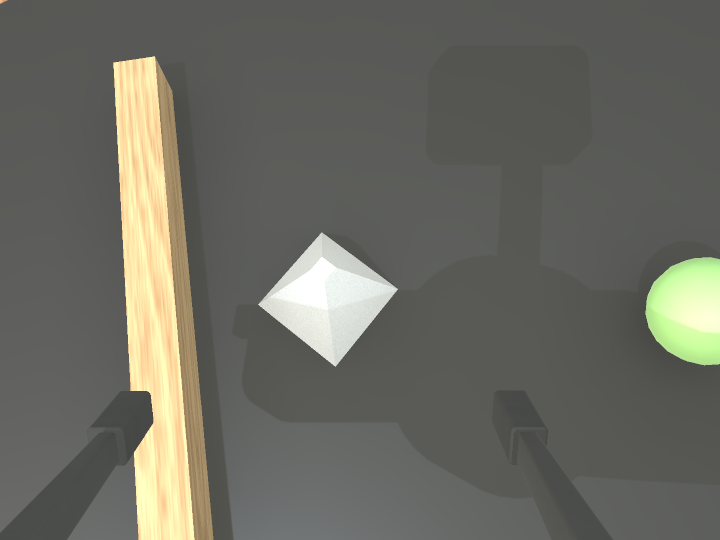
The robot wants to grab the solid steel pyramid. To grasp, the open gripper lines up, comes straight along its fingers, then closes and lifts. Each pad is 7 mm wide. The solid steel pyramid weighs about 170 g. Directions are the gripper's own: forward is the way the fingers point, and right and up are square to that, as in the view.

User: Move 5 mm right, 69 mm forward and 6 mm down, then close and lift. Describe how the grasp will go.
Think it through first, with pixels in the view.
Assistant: Open fingertips: [230, 330] and [464, 329]
Their height above the table: 8 mm
Way in: clear.
The fingers overlap it by 8 mm from their tips.
They meet a corner or a slope.
That's too steep for friction to hold.
Answer: It slips out of the fingers as they lift.

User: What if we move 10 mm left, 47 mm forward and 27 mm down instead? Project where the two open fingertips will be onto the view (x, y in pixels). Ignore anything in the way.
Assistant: [177, 408] and [428, 408]

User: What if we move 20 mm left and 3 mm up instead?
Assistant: [75, 395] and [417, 395]

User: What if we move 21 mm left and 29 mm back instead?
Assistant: [7, 475] and [423, 474]

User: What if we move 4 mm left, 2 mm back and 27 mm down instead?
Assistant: [146, 500] and [474, 499]
